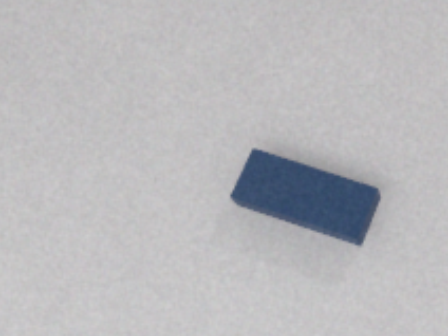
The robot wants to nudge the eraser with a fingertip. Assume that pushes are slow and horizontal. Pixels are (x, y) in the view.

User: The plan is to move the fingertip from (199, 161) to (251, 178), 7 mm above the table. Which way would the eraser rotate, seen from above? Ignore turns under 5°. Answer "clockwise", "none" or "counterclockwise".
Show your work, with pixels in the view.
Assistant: In the view, it goes mostly right.
The center of mass is at (306, 196).
The push's line passes through the center of mass.
Pushing right, through the center of mass, slides it with almost no turn.
Answer: none
